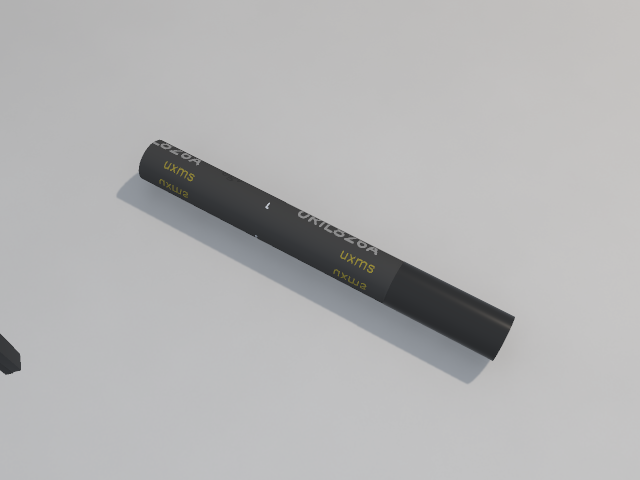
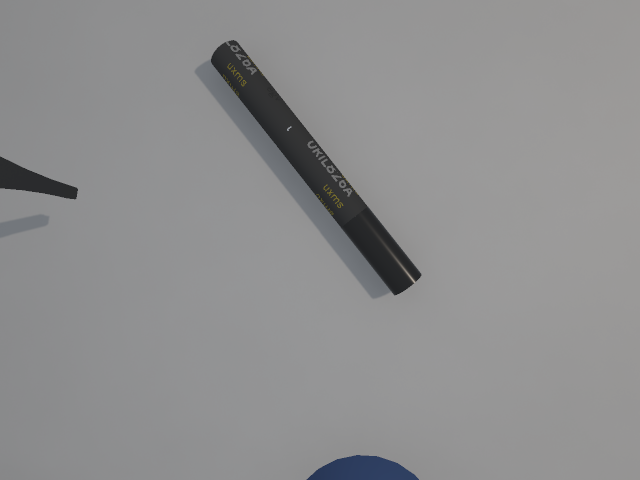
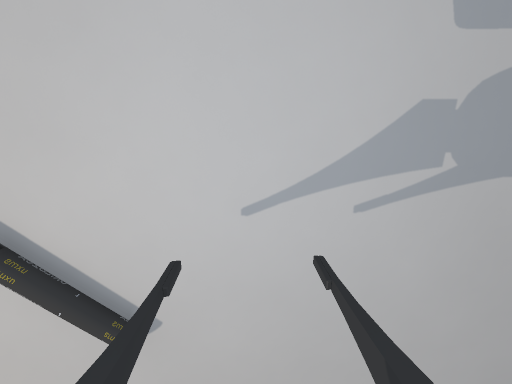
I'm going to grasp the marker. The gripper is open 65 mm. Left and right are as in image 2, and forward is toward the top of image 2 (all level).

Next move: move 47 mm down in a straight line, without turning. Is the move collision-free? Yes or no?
No
